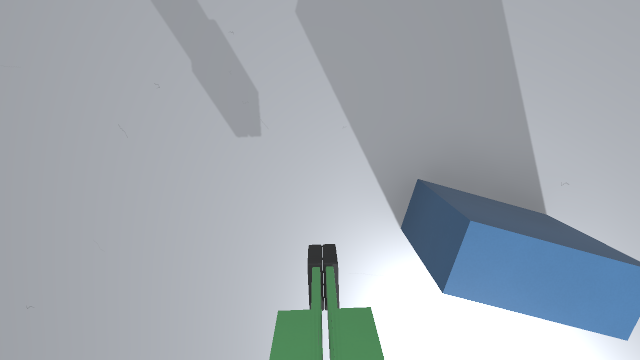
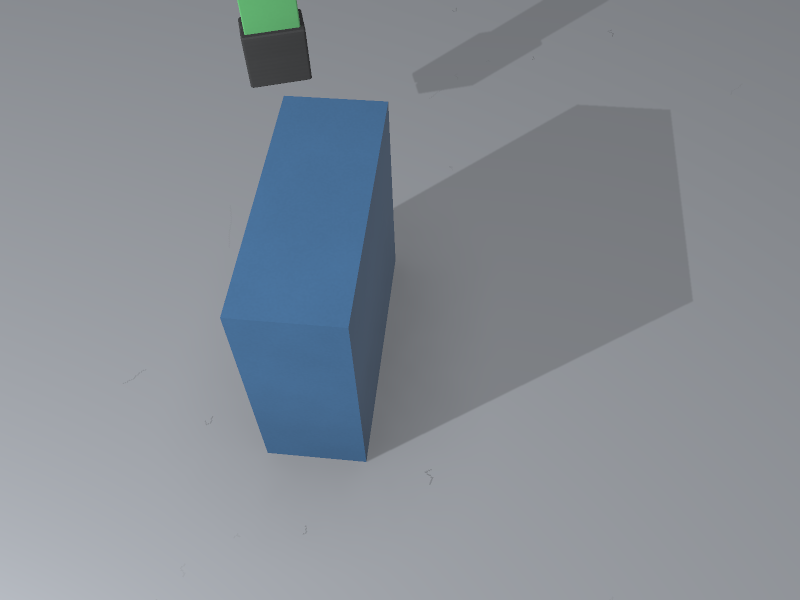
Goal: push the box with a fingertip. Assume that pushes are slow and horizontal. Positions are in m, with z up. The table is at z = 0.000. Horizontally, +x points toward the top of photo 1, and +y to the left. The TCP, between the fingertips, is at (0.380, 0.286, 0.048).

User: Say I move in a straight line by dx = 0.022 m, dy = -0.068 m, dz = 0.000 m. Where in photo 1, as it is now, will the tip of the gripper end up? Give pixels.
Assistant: (465, 221)

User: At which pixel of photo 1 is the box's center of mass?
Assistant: (504, 246)

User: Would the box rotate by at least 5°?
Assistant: Yes

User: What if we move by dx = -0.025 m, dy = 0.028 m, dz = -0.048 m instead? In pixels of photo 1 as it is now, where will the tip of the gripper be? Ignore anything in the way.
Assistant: (276, 269)

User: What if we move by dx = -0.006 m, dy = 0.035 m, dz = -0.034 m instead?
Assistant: (262, 249)
